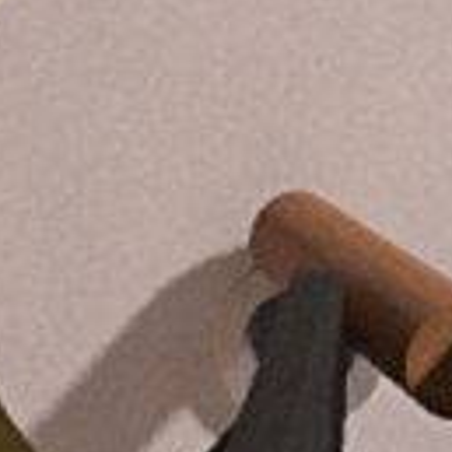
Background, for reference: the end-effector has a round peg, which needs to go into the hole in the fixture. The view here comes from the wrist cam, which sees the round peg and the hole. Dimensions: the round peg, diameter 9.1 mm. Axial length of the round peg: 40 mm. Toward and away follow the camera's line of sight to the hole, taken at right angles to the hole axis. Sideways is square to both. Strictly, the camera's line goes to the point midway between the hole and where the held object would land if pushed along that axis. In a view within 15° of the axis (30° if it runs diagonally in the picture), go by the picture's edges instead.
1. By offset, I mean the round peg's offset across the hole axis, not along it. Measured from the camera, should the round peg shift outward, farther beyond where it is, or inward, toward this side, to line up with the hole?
Outward

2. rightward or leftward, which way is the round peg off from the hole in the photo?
leftward

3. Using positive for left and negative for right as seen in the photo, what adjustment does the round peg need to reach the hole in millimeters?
-4.7 mm

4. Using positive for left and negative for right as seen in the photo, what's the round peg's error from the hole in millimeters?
+4.7 mm

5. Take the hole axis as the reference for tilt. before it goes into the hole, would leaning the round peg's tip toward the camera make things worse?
no

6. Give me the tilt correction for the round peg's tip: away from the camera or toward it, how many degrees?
Toward the camera, 11°

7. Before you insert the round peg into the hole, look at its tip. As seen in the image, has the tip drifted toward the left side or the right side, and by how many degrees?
The left side, 23 degrees

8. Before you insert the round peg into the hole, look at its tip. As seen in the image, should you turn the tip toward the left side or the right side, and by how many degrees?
The right side, 23 degrees

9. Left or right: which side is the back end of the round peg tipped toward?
Right
